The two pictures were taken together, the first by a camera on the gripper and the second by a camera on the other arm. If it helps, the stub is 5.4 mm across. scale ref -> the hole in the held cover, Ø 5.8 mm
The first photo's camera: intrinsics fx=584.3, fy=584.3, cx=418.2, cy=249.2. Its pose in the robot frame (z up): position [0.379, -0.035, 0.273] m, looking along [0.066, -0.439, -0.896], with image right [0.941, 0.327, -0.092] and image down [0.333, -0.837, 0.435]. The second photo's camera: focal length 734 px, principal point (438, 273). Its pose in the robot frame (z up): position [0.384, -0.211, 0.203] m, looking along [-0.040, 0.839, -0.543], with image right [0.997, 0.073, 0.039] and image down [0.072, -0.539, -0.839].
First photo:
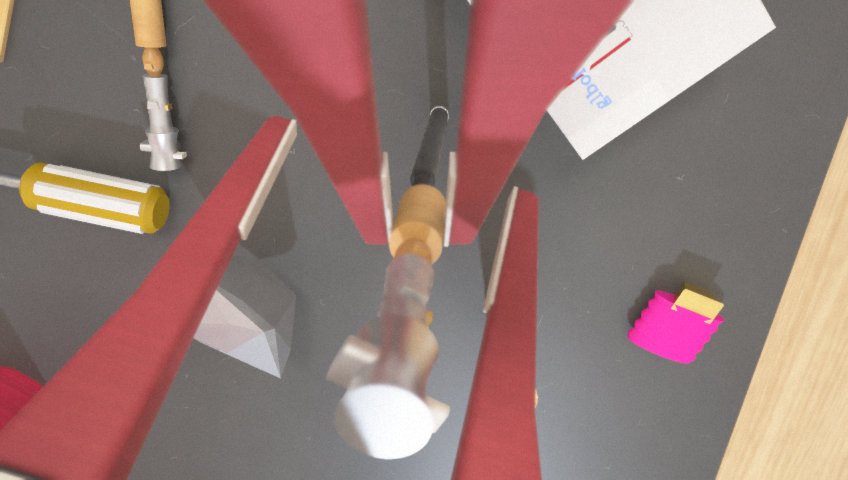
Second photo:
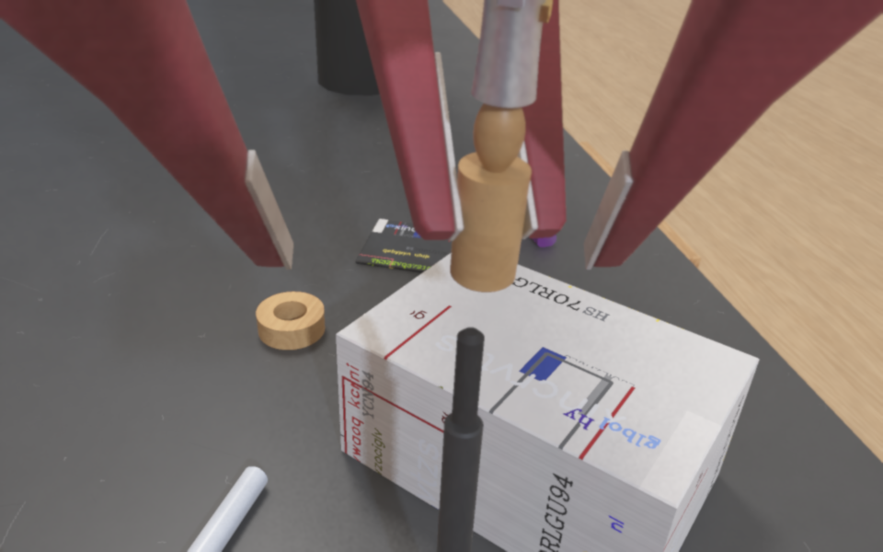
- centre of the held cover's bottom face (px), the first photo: (422, 205)
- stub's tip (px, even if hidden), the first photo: (415, 207)
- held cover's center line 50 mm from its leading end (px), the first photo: (403, 313)
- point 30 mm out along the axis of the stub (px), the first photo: (403, 253)
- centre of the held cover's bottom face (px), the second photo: (482, 273)
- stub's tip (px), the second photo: (471, 331)
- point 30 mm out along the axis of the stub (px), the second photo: (482, 190)
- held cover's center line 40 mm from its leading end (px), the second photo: (506, 68)
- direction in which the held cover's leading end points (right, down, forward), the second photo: [-0.06, 0.81, 0.58]
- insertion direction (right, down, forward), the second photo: [-0.04, 0.84, 0.54]
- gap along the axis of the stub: 10 mm
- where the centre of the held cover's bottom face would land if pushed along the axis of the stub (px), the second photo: (478, 315)
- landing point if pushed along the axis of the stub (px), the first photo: (425, 193)
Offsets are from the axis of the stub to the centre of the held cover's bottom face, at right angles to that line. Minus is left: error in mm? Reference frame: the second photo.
1 mm
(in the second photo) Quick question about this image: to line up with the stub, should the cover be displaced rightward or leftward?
It should be displaced leftward.
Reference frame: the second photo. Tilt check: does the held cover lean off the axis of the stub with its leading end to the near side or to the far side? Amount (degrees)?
far side, 2.8°
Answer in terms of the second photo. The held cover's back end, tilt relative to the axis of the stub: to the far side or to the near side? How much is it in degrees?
near side, 2.8°
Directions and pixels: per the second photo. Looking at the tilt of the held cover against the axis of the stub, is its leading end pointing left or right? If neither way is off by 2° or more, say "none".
none
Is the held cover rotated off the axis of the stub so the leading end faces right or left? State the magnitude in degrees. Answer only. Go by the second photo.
left, 1.5°
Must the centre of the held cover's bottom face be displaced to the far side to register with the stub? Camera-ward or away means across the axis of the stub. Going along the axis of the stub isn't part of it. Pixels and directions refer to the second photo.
no
